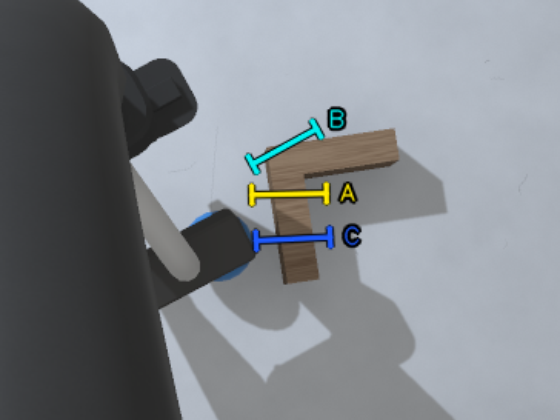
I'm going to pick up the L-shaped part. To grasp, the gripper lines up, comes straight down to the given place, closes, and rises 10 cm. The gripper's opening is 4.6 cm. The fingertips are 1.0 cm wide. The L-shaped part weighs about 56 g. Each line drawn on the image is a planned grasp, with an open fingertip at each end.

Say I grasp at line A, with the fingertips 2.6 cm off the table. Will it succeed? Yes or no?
Yes
